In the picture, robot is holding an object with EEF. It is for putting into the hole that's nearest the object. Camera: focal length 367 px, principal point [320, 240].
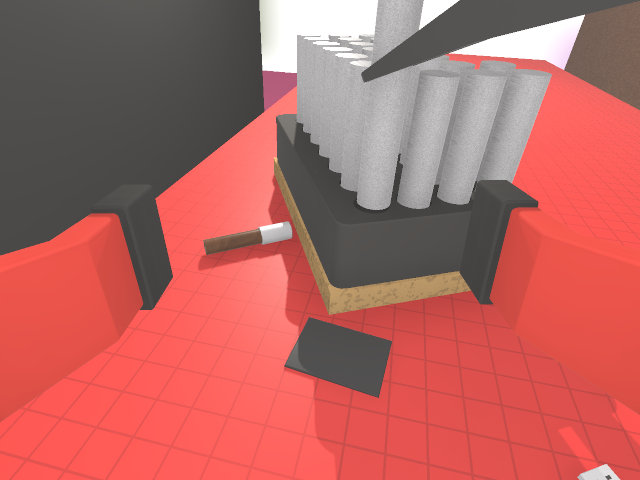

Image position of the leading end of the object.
[373, 201]

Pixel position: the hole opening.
[371, 204]

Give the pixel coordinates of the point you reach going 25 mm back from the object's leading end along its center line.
[379, 160]

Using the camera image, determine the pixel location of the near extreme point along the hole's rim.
[370, 213]

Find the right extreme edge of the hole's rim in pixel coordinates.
[390, 206]

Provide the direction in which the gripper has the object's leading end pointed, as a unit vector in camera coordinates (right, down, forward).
[-0.04, 0.82, 0.56]

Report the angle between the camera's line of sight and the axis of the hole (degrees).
61.7

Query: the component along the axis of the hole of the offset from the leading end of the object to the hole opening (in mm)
2.0

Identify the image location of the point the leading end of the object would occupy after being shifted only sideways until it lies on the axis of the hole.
[371, 201]

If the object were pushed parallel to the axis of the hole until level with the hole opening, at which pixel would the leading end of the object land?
[372, 204]

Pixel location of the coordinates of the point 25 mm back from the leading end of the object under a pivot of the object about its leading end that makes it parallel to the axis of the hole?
[379, 160]

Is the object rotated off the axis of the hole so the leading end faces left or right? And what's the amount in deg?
0.1° right

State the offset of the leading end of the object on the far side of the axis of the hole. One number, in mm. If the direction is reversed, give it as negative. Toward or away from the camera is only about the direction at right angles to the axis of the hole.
-0.4

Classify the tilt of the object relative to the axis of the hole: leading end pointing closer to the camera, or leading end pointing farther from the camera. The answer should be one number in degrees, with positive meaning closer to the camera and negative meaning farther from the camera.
+0.2
